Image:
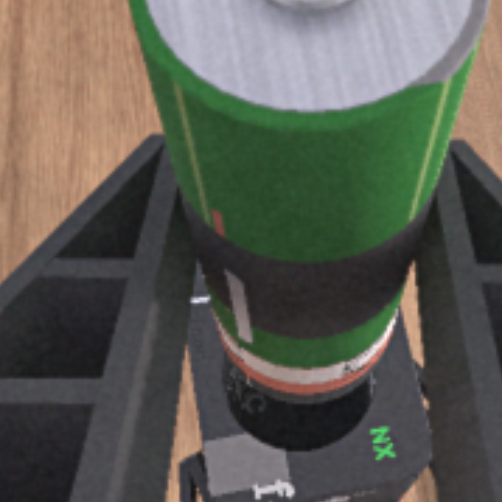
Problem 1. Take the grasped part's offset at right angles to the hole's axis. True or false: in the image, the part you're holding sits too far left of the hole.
False
